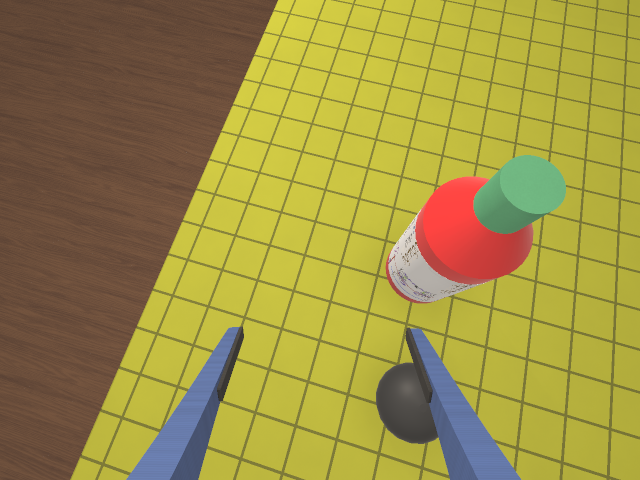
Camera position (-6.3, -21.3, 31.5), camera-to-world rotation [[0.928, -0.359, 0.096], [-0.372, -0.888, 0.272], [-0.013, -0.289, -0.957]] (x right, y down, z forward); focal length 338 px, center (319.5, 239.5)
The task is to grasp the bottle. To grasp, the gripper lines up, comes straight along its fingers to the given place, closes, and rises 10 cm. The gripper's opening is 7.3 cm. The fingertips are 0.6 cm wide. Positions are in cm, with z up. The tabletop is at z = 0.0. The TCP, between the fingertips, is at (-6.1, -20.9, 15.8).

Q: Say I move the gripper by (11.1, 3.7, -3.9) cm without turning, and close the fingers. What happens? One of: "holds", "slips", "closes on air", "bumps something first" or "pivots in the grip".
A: holds

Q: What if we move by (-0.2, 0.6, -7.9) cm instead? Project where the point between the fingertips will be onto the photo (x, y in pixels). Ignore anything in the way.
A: (318, 328)

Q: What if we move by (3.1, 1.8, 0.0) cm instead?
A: (369, 270)

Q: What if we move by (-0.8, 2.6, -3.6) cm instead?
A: (295, 295)

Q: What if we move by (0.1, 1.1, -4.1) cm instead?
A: (318, 315)

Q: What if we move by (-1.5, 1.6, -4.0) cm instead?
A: (290, 318)

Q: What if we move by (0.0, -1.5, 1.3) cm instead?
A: (338, 367)

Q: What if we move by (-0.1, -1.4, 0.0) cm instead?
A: (333, 363)

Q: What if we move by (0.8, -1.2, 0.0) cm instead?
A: (350, 351)
